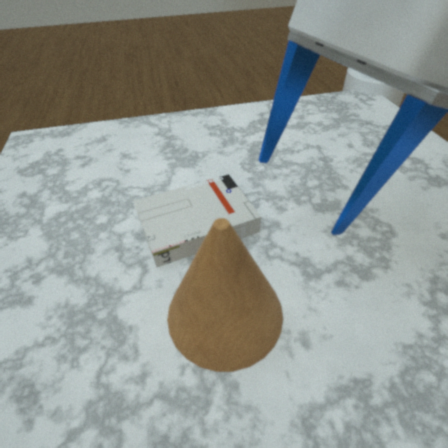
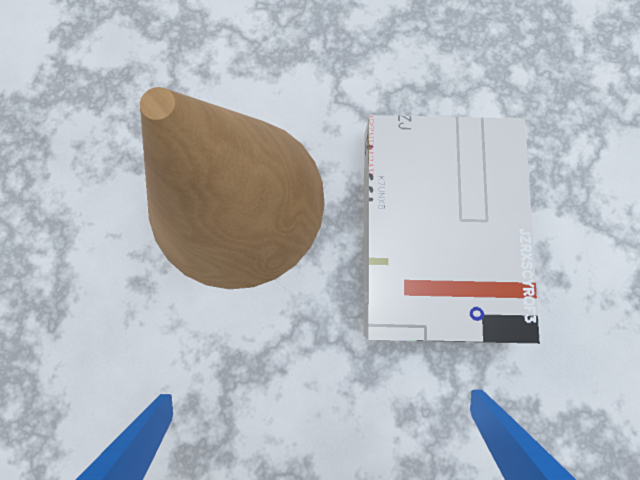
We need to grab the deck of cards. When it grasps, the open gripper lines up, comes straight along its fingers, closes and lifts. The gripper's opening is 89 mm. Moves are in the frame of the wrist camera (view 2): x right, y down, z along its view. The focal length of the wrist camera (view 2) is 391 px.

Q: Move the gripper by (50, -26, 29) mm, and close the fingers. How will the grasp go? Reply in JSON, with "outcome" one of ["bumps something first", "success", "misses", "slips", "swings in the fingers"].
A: {"outcome": "misses"}
